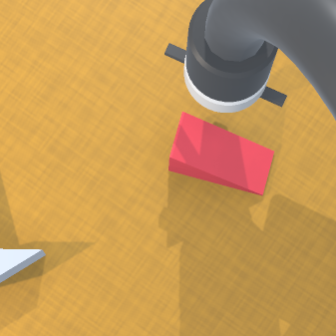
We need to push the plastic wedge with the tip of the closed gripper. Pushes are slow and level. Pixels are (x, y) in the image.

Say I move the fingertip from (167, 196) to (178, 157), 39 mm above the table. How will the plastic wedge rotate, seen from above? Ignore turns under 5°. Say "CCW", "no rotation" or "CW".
CW
